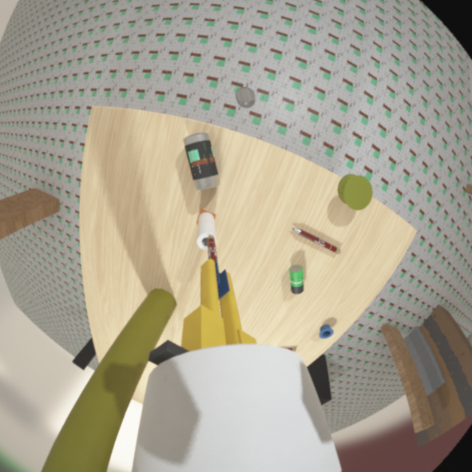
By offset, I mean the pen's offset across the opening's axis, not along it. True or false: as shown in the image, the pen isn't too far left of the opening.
True
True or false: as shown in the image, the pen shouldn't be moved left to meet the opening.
False
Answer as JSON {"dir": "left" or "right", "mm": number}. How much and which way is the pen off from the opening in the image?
{"dir": "right", "mm": 5.9}
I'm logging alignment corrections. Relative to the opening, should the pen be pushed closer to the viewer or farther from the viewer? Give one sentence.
It should be pushed farther from the viewer.
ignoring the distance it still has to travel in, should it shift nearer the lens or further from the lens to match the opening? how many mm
further from the lens, 7.1 mm
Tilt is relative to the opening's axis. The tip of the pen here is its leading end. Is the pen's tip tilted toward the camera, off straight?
No.
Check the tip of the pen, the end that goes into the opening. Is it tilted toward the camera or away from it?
Away from it
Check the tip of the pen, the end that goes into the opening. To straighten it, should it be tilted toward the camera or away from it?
Toward the camera
